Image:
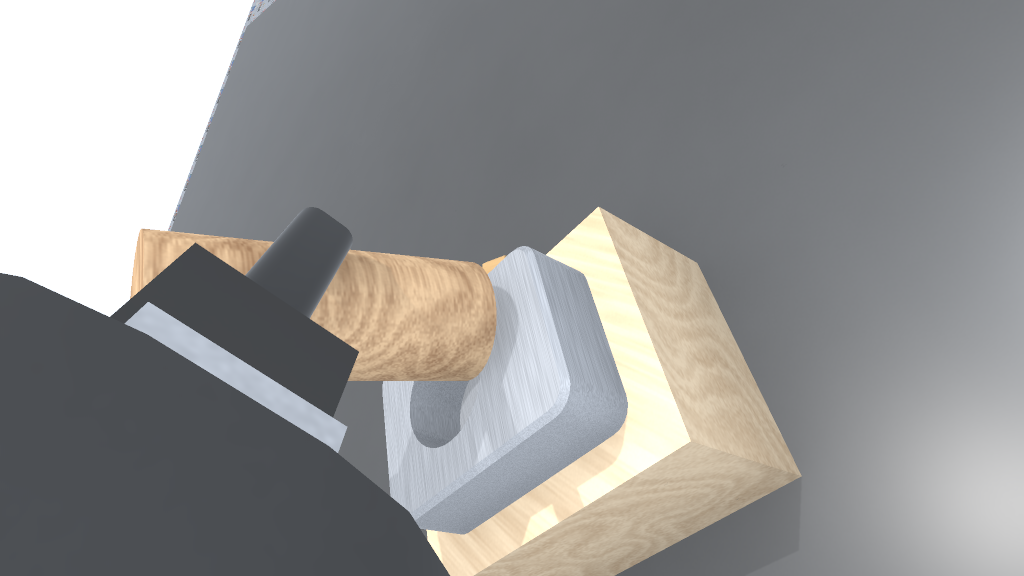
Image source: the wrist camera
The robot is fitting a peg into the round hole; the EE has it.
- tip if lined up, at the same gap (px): (426, 384)

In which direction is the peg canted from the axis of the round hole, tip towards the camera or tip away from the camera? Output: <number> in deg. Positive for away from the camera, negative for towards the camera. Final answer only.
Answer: -5

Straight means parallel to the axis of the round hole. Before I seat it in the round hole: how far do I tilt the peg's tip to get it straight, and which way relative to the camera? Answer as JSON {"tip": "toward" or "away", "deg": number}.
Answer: {"tip": "away", "deg": 5}
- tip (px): (465, 321)

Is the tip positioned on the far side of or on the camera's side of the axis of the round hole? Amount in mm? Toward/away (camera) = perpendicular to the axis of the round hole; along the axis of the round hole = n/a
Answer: camera's side, 7.8 mm

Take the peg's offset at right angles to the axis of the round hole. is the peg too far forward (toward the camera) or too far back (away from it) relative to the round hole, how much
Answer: too far forward, 7.8 mm

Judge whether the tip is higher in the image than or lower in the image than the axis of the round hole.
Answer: higher

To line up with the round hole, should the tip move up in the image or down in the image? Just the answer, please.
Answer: down
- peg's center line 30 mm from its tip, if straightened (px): (359, 281)
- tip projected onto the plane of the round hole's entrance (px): (482, 327)
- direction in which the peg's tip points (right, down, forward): [0.84, 0.07, 0.53]
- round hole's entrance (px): (443, 389)
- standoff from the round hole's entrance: 5.2 mm
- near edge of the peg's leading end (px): (495, 329)
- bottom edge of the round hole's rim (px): (424, 445)

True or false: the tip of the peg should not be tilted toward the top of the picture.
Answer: True
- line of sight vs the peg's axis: 61 degrees
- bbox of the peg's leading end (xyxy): [439, 262, 496, 380]
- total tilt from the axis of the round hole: 16 degrees
